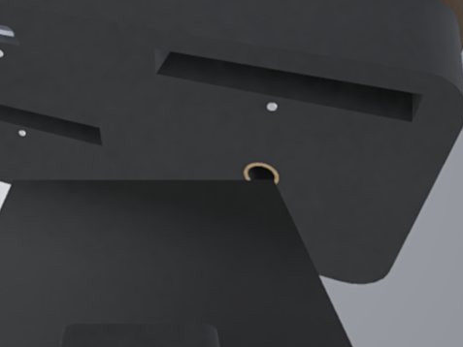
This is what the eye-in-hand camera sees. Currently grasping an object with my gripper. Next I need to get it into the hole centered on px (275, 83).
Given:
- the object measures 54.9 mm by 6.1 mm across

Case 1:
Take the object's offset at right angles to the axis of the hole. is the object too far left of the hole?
yes
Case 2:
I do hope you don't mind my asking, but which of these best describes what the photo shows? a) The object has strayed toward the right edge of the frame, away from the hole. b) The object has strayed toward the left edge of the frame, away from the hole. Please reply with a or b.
b
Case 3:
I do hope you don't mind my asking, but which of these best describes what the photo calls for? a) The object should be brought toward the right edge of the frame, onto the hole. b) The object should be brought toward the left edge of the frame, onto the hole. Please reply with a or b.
a
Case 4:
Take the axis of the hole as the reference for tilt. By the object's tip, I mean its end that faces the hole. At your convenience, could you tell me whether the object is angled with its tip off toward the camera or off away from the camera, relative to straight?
Away
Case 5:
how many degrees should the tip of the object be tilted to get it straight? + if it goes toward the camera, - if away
+22.7°
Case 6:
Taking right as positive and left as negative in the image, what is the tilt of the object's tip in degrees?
-17.0°
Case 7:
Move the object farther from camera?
No
